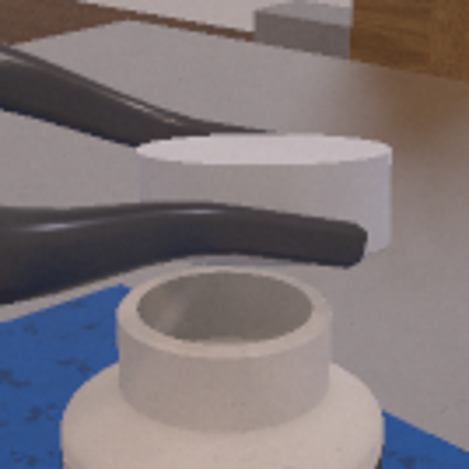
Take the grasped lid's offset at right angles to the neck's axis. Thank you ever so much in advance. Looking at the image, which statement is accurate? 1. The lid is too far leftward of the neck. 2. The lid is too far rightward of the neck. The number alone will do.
2
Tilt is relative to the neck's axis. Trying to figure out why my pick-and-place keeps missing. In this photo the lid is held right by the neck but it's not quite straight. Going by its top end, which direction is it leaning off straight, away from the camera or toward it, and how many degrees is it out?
Away from the camera, 10°
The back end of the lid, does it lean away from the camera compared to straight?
Yes
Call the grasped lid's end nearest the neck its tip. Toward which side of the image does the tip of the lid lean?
Right
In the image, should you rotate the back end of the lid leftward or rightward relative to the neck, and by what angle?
Rightward, 2°
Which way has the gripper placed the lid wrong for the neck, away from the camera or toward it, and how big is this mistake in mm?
Toward the camera, 2.9 mm.
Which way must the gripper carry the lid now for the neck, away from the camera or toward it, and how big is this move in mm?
Away from the camera, 2.9 mm.
